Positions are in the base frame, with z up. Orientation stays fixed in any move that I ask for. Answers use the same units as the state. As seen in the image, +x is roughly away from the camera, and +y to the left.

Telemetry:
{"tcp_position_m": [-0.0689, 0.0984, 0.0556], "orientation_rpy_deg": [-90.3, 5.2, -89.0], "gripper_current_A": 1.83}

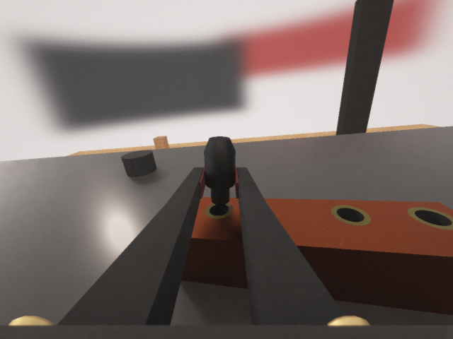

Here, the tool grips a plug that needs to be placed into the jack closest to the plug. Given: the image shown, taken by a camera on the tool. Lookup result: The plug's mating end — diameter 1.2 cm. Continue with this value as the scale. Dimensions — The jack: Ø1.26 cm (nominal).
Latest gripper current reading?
1.83 A
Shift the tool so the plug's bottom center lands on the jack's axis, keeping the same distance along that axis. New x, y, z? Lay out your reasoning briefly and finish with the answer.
Now at [-0.0689, 0.0984, 0.0556]
Move by [-0.0039, 0.0010, 0.0000]
x: -0.0689 - 0.0039 = -0.0728
y: 0.0984 + 0.0010 = 0.0994
z: 0.0556 + 0.0000 = 0.0556
Answer: [-0.0728, 0.0994, 0.0556]
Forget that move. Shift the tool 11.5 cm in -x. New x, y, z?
[-0.1839, 0.0984, 0.0556]
